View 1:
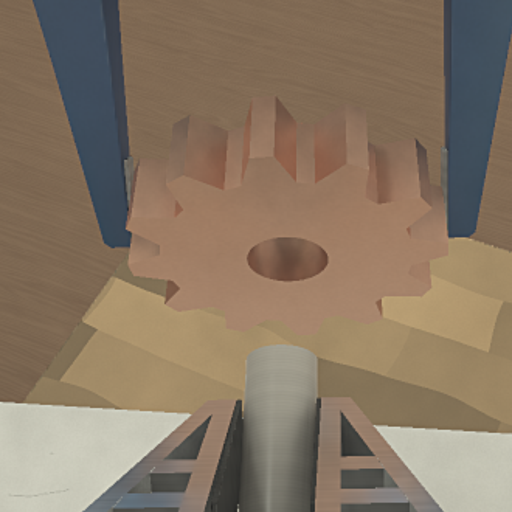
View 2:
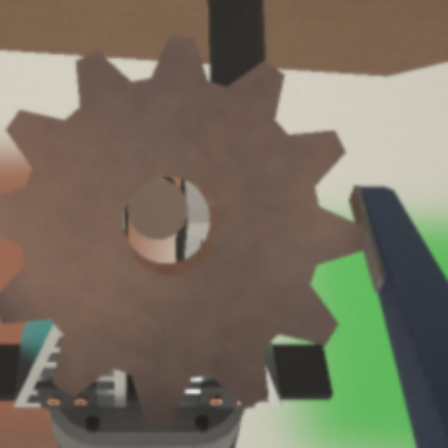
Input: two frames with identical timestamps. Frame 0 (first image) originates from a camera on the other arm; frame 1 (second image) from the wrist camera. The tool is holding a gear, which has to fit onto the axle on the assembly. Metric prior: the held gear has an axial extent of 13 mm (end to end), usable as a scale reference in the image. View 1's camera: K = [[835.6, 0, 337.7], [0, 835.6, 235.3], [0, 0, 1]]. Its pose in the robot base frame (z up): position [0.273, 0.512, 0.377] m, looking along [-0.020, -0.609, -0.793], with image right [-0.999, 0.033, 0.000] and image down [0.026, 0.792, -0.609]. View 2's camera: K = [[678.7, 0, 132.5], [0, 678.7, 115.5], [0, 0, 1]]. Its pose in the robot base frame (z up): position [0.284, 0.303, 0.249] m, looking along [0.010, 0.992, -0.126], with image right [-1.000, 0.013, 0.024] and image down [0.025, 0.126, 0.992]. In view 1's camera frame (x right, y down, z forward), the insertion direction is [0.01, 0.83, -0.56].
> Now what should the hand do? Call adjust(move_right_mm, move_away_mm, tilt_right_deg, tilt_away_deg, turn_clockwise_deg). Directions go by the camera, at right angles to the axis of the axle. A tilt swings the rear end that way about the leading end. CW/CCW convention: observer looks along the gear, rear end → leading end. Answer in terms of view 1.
adjust(-0.6, 0.4, 0, 0, 0)
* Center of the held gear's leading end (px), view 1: (287, 260)
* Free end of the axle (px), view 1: (282, 360)
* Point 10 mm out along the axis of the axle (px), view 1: (283, 309)
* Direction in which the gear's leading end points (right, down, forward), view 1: [0.02, 0.82, -0.57]
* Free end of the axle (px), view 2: (157, 209)
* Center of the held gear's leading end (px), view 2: (166, 219)
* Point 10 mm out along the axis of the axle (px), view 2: (160, 213)
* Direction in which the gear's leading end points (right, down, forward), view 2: [0.00, 0.08, 1.00]
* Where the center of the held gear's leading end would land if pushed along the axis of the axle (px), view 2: (160, 211)
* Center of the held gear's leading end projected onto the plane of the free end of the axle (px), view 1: (285, 359)
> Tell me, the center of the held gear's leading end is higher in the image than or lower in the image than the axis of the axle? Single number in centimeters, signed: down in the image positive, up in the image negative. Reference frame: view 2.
0.04
